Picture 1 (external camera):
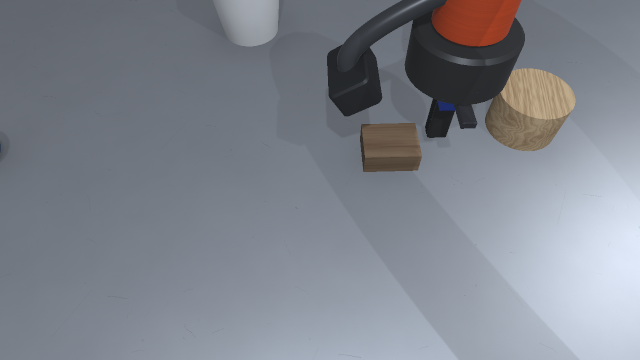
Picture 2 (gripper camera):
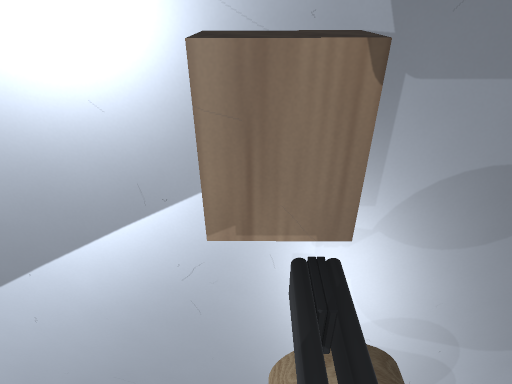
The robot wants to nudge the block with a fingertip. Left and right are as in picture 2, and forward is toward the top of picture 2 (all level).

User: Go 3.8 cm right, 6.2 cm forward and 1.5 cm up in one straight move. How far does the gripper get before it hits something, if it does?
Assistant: About 1.0 cm
